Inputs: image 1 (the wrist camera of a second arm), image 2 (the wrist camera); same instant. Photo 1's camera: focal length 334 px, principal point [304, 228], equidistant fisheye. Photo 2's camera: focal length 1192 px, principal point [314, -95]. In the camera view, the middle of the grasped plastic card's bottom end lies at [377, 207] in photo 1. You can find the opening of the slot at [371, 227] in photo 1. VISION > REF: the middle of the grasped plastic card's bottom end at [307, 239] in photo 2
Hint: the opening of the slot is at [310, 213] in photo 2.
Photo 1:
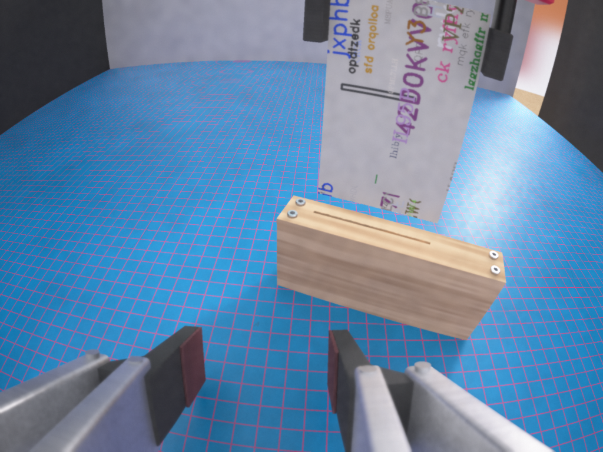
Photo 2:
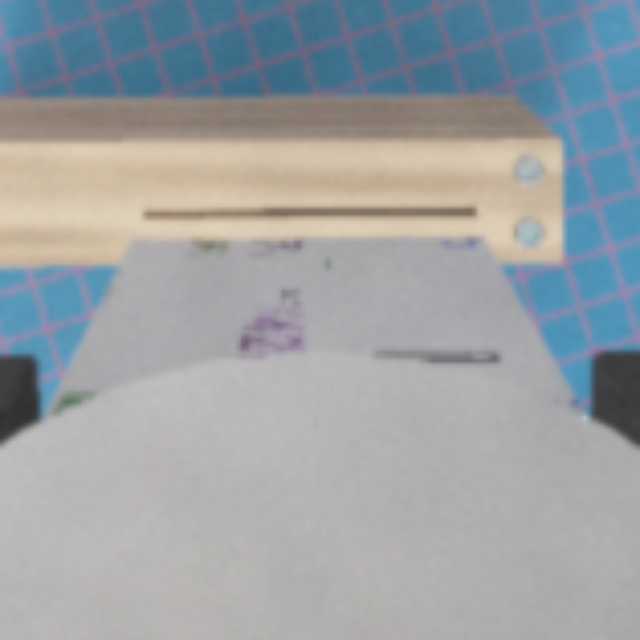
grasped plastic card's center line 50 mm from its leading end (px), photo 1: [397, 95]
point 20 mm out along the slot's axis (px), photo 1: [379, 189]
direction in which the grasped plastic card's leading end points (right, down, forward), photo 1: [-0.04, 0.77, 0.64]
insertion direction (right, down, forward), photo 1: [-0.05, 0.77, 0.64]
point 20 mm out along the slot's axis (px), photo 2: [310, 248]
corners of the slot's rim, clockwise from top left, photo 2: [149, 209], [472, 208], [472, 216], [149, 218]
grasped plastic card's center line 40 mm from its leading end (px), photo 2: [311, 332]
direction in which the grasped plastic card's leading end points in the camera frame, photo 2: [-0.02, 0.00, 1.00]
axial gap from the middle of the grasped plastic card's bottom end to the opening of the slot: 9.9 mm
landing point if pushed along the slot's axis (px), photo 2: [307, 222]
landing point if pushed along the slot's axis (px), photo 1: [373, 225]
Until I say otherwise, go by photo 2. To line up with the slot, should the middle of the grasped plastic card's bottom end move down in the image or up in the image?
up
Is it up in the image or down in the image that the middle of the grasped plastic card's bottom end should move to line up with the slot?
up
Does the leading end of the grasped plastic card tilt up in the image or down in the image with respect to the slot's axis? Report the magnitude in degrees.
0.0°
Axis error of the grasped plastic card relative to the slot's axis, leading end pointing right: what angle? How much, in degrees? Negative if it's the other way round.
-0.9
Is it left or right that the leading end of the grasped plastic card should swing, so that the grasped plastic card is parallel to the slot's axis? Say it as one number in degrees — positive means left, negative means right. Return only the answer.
-0.9
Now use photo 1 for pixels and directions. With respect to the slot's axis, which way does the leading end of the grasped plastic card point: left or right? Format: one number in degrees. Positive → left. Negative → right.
-0.9
